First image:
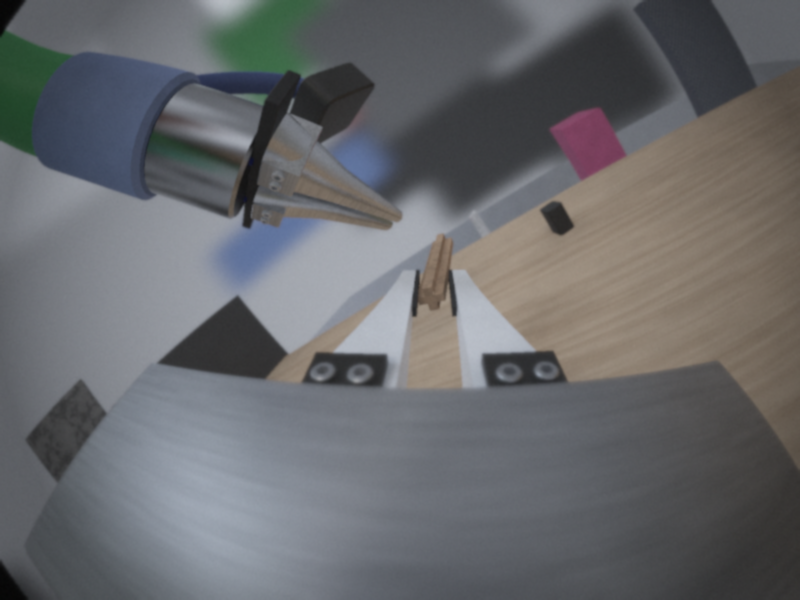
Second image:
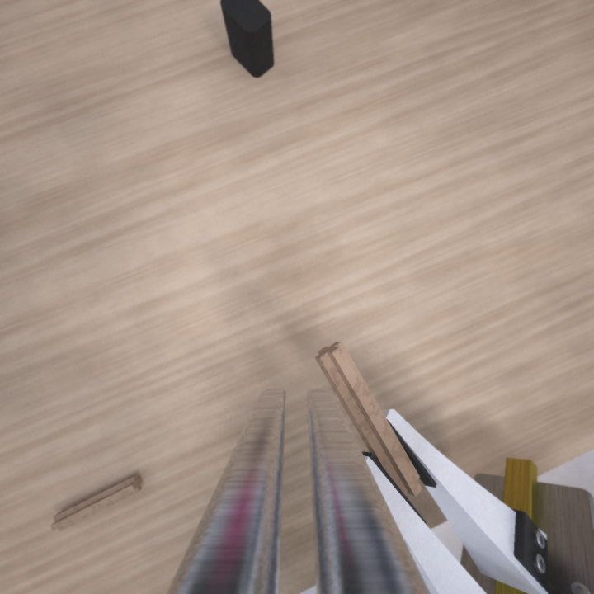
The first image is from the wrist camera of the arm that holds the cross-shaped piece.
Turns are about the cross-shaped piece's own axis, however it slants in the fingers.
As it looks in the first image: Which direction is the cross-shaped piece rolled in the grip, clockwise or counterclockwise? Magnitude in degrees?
Counterclockwise, 16°
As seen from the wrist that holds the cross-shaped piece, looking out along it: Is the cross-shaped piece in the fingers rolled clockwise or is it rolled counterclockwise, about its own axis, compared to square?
Counterclockwise
